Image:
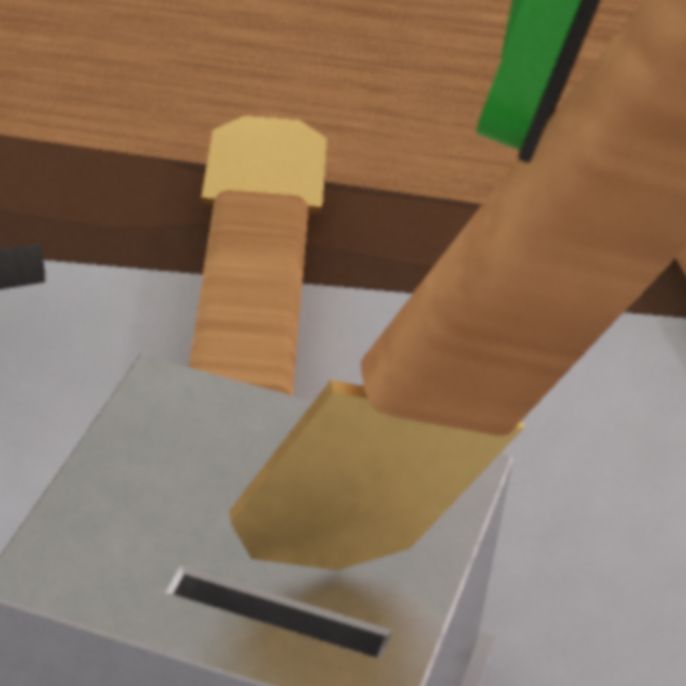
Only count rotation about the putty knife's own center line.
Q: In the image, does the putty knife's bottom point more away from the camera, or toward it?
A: Away

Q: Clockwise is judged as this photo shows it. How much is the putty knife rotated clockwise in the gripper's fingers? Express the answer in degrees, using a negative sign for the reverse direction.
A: -32

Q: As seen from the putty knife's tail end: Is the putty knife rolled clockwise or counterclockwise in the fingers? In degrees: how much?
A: 32° counterclockwise

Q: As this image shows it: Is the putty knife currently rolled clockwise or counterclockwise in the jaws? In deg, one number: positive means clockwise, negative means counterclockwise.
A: -32
